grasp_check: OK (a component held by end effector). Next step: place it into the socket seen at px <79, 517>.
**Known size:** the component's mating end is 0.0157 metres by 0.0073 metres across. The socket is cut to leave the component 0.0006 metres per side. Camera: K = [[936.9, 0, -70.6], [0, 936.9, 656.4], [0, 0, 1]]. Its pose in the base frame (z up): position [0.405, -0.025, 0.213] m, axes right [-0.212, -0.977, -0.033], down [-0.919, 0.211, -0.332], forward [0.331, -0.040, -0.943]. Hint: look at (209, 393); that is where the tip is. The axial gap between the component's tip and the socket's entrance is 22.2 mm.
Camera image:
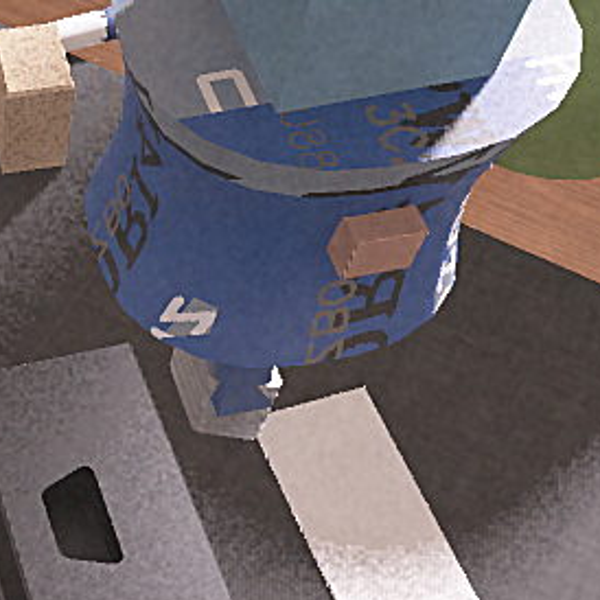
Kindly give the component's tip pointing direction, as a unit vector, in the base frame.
[-0.08, -0.01, -1.00]

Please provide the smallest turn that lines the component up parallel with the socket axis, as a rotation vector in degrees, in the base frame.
[1, 1, 0]

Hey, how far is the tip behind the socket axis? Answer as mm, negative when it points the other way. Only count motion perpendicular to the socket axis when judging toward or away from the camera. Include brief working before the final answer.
Tip at (209, 393), socket at (79, 517)
Gap along the axis ≈ 22.2 mm
Pushed straight in, it lands at (175, 499)
Its miss has a component of 37.6 px away from the viewer
Scale that way ≈ 5.96 px/mm
Offset = 37.6 / 5.96 = 6.3 mm
So: 6.3

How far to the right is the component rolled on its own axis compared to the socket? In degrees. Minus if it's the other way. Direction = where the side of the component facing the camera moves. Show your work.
Across its tip, its midline runs from (181, 398) to (237, 387)
Matched to the socket, that would run from (181, 399) to (237, 387)
So it's rolled about 2° to the left
So: -2

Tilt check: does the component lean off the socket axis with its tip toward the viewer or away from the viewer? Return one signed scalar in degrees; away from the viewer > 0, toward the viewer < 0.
1

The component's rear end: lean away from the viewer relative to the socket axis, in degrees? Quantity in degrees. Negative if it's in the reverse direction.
-1

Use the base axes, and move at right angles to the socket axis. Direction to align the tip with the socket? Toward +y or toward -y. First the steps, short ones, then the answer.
Move to the right ≈ -12.4 mm, along [-0.47, -0.88, 0.05]
Move away from the viewer ≈ -6.3 mm, along [0.88, -0.47, -0.09]
y: -12.4 × -0.88 + -6.3 × -0.47 = 13.9 mm
So: +y
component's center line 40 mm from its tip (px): (316, 66)
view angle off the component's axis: 41 degrees
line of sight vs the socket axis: 34 degrees
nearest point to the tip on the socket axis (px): (96, 414)
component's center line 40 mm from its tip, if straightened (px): (316, 58)
